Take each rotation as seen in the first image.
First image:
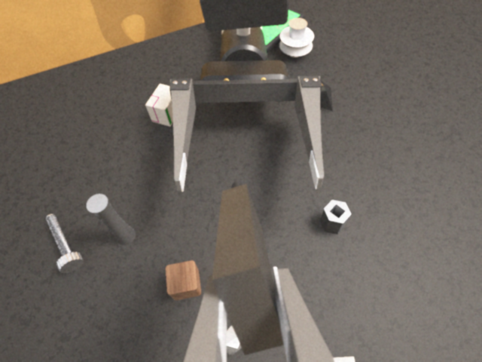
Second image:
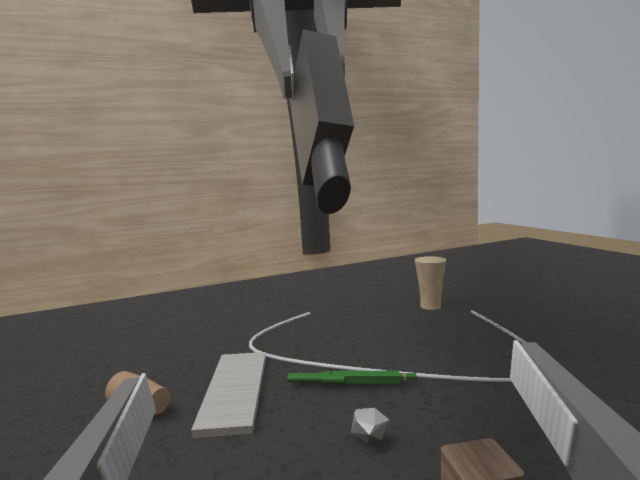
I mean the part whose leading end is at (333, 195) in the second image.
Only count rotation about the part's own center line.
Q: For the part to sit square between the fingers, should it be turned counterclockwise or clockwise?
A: Clockwise

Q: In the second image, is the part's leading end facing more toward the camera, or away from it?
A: Toward

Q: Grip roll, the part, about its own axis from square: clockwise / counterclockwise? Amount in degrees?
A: 13 deg counterclockwise
